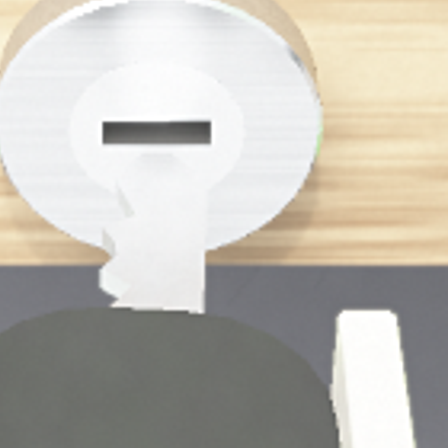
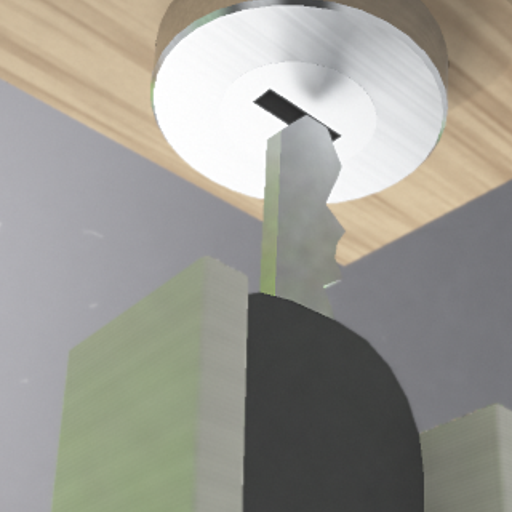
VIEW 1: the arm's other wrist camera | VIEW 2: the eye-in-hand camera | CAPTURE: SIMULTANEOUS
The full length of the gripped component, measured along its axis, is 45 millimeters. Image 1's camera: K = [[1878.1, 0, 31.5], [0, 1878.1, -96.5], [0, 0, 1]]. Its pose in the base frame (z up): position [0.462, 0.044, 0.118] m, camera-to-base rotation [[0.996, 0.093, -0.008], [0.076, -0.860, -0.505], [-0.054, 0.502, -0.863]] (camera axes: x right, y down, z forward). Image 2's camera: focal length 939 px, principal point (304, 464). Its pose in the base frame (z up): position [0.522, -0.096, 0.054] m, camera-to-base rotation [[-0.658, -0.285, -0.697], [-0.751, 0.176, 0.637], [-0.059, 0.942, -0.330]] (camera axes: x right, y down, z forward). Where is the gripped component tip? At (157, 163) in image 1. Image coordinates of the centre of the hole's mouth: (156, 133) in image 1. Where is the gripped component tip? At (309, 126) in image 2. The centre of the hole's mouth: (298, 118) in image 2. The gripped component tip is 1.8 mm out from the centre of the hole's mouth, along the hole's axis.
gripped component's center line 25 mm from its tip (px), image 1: (141, 389)
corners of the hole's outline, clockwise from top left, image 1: (102, 120), (210, 120), (210, 145), (103, 145)
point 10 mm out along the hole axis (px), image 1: (157, 213)
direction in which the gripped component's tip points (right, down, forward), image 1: [0.10, -0.50, 0.86]
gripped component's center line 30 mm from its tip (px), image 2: (300, 449)
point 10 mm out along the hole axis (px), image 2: (291, 213)
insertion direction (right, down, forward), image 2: [0.06, -0.94, 0.33]
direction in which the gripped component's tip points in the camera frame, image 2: [0.03, -0.95, 0.30]
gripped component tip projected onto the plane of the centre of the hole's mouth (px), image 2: (310, 109)
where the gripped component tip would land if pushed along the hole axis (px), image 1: (156, 149)
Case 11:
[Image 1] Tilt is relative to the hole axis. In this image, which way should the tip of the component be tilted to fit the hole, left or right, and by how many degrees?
Left, 2.6 degrees
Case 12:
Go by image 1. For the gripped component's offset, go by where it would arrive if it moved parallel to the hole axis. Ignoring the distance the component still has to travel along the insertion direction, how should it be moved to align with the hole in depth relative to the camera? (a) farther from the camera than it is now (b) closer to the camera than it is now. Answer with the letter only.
b
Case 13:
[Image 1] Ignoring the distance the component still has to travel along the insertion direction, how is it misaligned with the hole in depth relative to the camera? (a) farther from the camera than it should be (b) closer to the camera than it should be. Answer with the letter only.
a
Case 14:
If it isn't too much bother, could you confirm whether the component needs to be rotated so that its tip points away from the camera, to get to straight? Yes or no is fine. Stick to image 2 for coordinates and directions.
Yes
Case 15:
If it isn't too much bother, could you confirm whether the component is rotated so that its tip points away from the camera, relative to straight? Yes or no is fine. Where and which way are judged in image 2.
No
